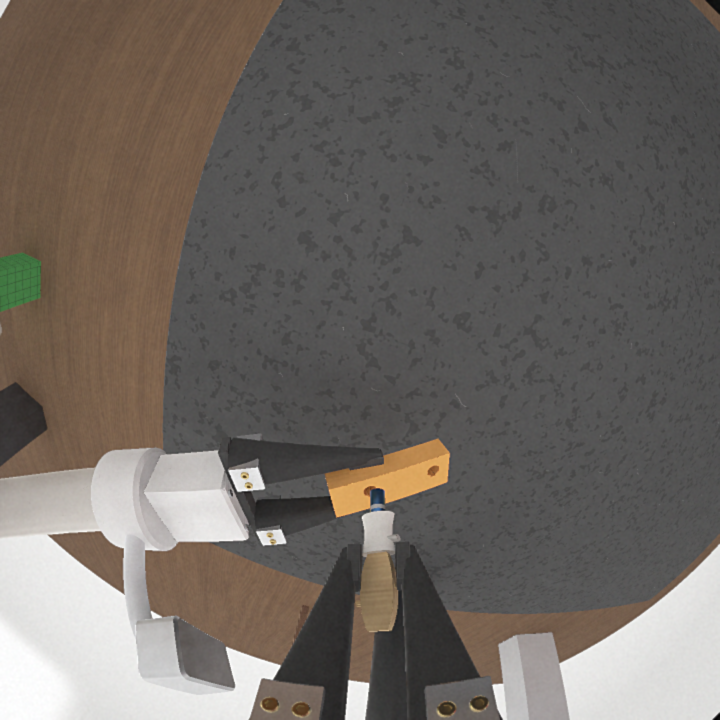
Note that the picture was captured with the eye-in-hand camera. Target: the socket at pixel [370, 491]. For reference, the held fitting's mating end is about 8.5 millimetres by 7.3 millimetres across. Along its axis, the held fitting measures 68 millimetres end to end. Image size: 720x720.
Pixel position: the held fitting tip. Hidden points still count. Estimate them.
(377, 491)
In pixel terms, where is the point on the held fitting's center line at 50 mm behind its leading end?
(379, 591)
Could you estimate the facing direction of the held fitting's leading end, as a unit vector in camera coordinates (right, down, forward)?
[0.02, -0.63, 0.78]
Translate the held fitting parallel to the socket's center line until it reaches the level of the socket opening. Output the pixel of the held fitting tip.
(362, 459)
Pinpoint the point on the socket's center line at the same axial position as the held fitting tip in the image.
(383, 522)
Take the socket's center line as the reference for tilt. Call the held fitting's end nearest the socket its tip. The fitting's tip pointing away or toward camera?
toward
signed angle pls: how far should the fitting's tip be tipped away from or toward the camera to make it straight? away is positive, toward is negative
+11°
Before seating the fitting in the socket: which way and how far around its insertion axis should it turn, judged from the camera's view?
clockwise 19°
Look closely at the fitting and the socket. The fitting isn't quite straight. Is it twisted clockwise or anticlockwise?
anticlockwise
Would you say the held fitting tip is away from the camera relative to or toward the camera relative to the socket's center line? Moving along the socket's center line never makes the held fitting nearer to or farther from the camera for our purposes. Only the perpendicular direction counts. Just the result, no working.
toward
